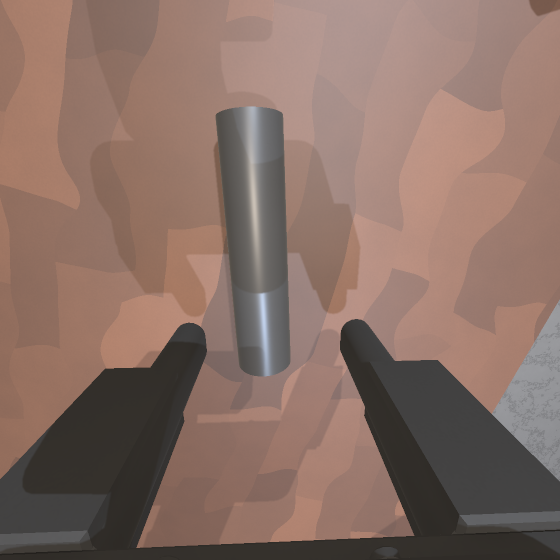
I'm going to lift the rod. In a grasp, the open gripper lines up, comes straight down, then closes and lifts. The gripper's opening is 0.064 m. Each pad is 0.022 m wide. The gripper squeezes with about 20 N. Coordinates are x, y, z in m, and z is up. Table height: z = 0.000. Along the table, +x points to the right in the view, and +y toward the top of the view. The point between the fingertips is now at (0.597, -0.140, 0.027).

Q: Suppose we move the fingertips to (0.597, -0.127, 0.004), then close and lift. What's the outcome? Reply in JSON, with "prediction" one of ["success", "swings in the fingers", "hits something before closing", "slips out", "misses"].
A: {"prediction": "success"}
